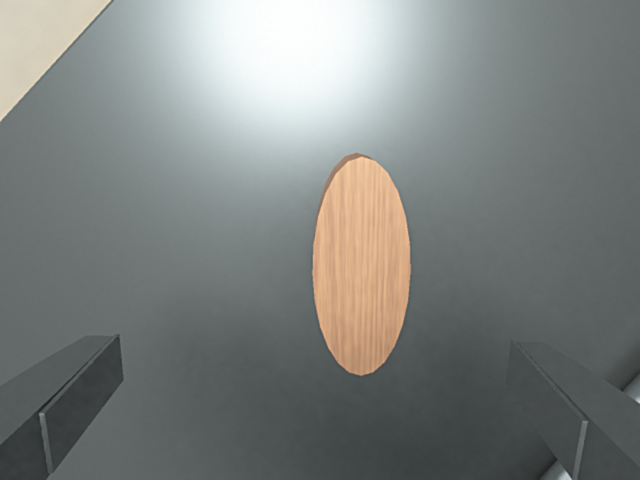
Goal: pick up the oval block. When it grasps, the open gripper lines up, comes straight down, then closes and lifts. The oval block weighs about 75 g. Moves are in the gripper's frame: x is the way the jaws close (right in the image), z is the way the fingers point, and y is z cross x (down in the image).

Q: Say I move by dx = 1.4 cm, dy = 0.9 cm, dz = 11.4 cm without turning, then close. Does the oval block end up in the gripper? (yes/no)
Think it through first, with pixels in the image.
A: Open fingertips: (240, 265) and (446, 269)
Their height above the table: 1.3 cm
Way in: clear.
The fingers overlap it by 1.9 cm from their tips.
Width at the pads: 4.6 cm
Once gripped, the pads press on it head-on.
Weight: about 75 g
Center of mass: (358, 263), 0.4 cm horizontally from the middle of where it's gripped
The pads can hold that.
Answer: yes

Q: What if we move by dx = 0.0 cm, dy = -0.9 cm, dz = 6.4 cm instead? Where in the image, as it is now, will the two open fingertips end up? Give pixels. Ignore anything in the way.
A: (185, 260) and (448, 264)

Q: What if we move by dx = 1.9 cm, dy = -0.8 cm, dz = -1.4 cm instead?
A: (174, 356) and (611, 362)

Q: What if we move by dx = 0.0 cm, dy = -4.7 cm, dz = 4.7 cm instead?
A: (165, 170) and (470, 175)

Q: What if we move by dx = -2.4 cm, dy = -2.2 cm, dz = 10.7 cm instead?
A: (159, 206) and (378, 210)

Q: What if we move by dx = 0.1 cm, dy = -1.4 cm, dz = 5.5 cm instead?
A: (180, 254) and (458, 258)

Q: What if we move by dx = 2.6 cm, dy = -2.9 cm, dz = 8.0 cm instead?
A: (253, 204) and (501, 208)
